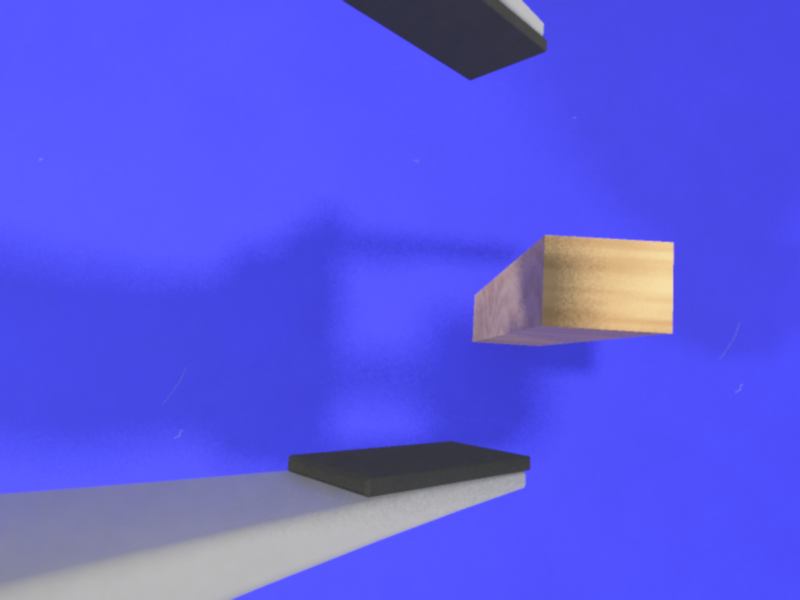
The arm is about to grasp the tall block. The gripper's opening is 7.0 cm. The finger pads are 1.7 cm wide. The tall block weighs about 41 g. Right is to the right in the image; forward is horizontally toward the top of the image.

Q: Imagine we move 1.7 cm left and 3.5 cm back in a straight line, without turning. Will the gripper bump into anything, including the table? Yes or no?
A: No
